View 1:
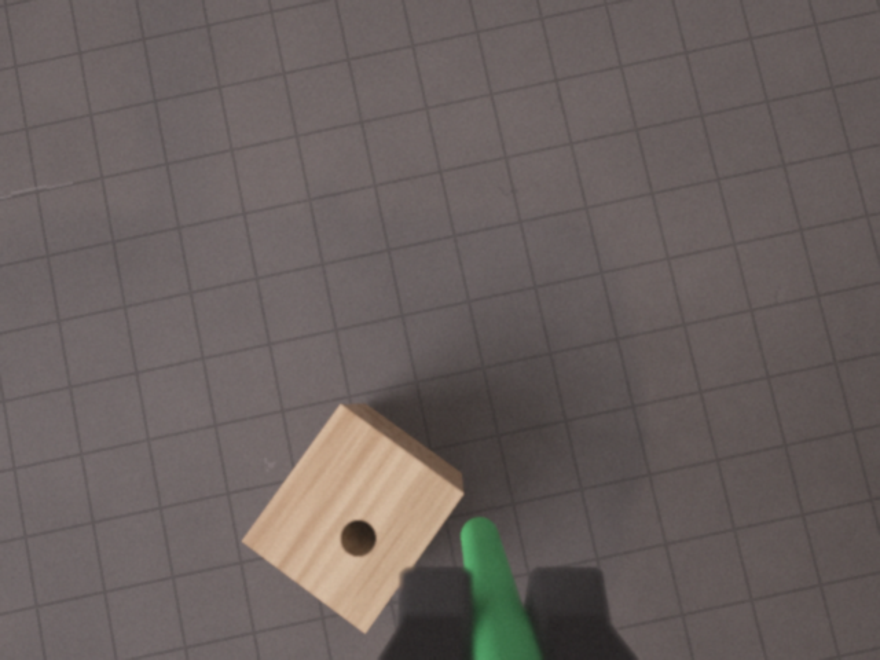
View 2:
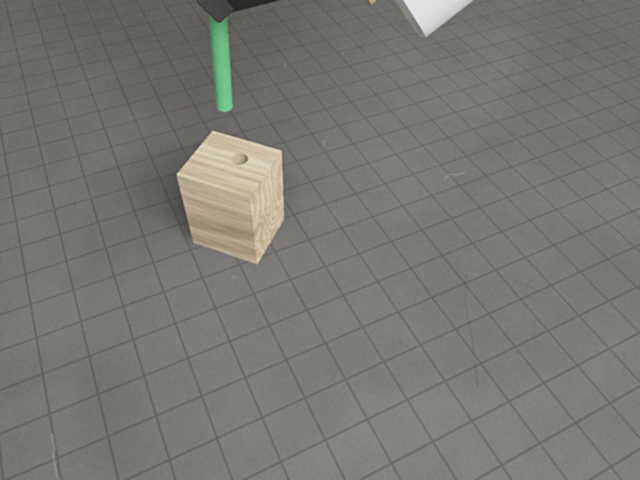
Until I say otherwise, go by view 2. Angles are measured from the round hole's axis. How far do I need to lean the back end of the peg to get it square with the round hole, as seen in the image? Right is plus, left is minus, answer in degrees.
-3°
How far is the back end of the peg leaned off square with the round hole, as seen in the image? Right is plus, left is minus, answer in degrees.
3°
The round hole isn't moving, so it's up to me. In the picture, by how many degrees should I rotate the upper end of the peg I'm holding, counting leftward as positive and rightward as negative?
3°
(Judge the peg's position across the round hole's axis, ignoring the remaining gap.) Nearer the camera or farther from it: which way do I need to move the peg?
Nearer the camera.
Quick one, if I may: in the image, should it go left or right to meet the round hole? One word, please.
right
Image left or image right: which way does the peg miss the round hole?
Image left
